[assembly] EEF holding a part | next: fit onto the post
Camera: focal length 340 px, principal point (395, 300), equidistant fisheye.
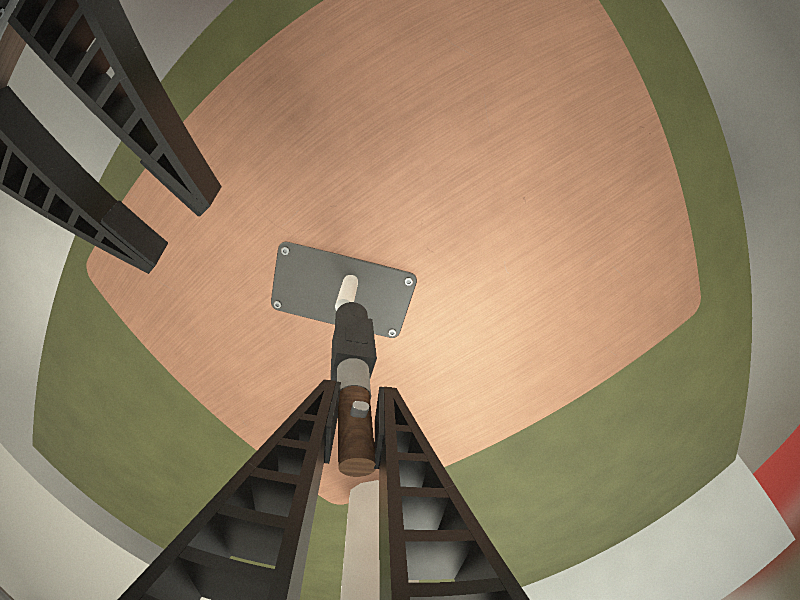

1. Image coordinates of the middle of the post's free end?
(343, 307)

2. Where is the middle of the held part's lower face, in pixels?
(351, 315)

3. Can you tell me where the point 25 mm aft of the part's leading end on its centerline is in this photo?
(352, 346)

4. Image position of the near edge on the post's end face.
(345, 299)

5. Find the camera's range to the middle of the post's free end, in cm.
18.4 cm

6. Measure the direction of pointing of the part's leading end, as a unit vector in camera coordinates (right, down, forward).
[-0.12, -0.52, 0.85]

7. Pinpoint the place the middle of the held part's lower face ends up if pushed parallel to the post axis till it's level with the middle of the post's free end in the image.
(353, 306)

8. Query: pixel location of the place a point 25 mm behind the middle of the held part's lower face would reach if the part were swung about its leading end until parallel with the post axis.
(346, 341)

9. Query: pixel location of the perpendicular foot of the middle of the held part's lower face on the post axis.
(341, 315)

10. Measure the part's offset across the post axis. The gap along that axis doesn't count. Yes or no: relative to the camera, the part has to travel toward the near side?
No

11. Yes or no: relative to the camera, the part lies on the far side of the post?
No

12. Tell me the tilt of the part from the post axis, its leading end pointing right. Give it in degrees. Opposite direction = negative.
-7

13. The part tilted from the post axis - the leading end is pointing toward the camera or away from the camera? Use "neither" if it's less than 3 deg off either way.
toward
